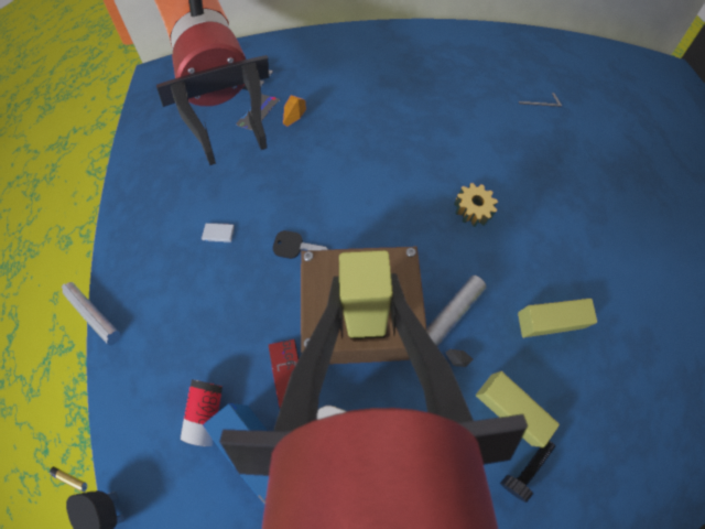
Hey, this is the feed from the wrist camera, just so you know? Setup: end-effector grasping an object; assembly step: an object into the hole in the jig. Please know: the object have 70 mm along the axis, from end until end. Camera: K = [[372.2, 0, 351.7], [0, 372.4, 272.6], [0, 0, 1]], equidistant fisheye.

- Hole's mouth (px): (370,319)
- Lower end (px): (366,318)
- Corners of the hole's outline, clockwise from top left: (350,301), (388,299), (391,337), (352,339)
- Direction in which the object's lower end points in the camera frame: [0.04, 0.41, 0.91]
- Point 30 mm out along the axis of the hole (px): (373,306)
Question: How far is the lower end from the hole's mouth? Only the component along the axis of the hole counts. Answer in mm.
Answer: Unclear from nearly end-on: about 0 to 15 mm. A side view would help.
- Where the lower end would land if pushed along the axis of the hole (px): (365,321)
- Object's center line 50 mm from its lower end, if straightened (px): (370,294)
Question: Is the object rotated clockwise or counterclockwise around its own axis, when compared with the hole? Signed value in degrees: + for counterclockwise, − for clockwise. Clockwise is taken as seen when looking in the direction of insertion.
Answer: 0
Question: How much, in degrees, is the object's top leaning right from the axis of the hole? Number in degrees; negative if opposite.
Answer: -3
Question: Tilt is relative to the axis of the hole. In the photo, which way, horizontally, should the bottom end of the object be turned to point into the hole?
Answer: Left
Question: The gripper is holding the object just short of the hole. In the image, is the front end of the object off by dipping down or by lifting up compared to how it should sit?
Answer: down
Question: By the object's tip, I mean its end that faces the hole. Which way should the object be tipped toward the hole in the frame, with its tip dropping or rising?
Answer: rising
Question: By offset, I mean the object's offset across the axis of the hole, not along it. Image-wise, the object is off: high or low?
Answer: Low
